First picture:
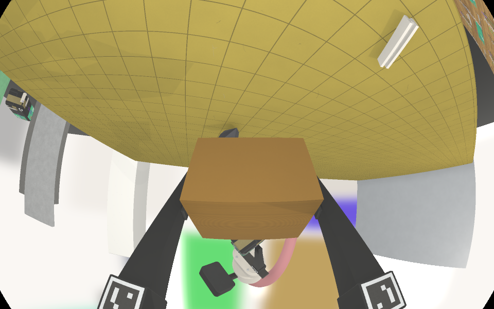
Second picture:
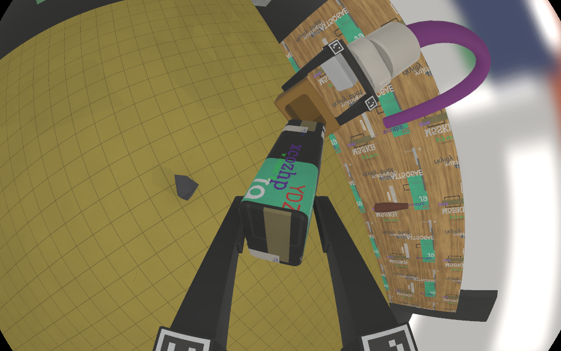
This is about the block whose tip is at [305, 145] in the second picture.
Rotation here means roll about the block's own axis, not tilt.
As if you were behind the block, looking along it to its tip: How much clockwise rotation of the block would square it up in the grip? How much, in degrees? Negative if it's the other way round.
1
